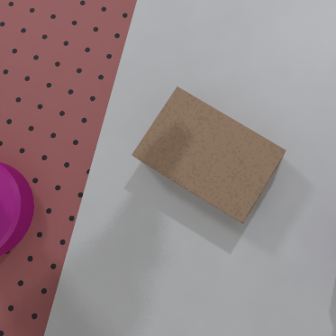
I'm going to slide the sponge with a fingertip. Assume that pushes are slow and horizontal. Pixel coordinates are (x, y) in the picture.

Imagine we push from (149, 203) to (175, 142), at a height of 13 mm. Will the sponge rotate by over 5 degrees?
Yes
